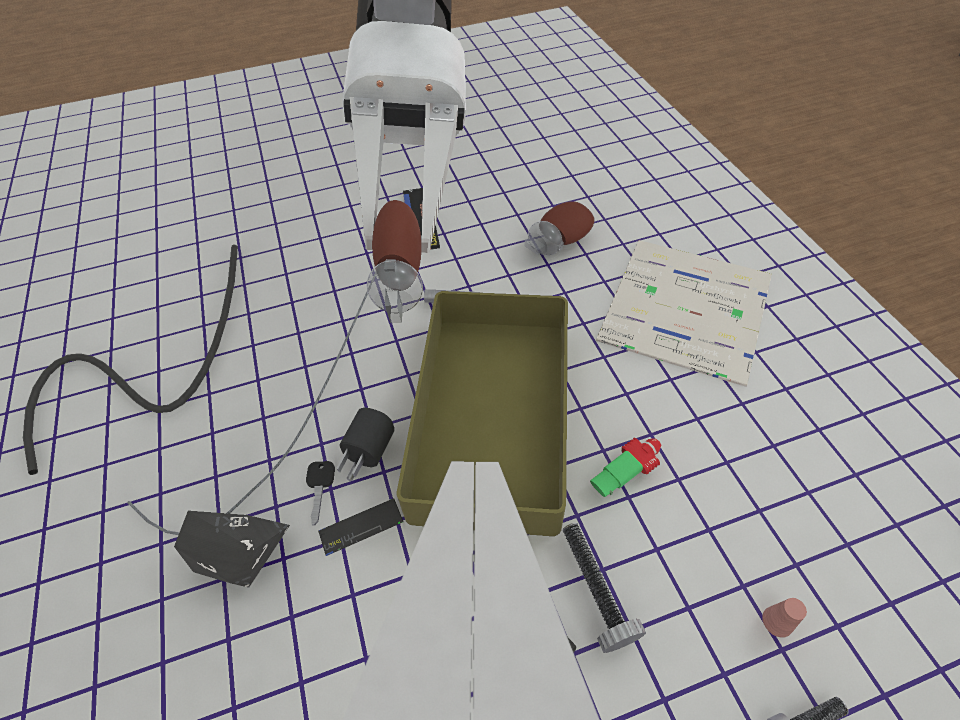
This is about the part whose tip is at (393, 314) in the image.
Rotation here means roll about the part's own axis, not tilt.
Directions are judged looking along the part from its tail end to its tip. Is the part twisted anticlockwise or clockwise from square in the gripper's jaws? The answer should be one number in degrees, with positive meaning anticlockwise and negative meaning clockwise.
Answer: -8.0
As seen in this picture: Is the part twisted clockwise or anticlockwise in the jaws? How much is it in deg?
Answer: anticlockwise, 8.0°
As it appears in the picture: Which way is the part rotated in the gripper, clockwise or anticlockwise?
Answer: anticlockwise
